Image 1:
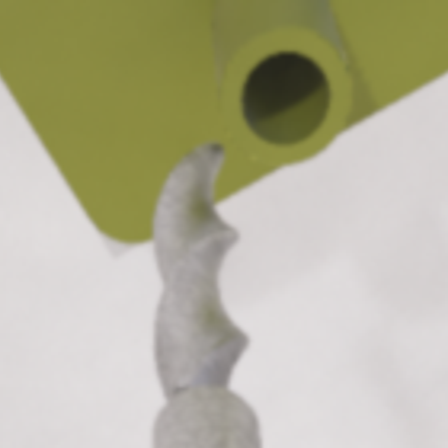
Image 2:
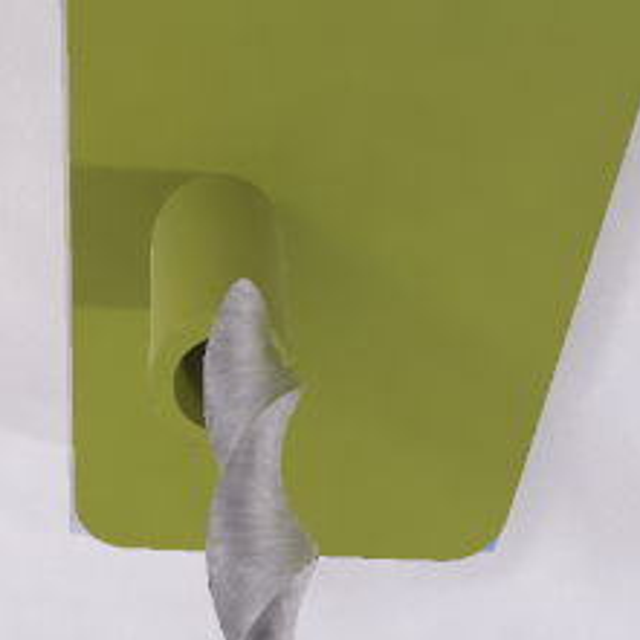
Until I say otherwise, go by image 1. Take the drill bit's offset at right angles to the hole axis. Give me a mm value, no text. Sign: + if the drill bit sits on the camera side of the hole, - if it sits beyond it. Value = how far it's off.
-3.8
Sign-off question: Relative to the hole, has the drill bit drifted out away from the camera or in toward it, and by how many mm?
Out away from the camera, 3.8 mm
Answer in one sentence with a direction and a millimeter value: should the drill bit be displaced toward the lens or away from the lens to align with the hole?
It should be displaced 3.8 mm toward the lens.
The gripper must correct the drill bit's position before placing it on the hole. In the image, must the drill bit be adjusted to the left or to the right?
To the right
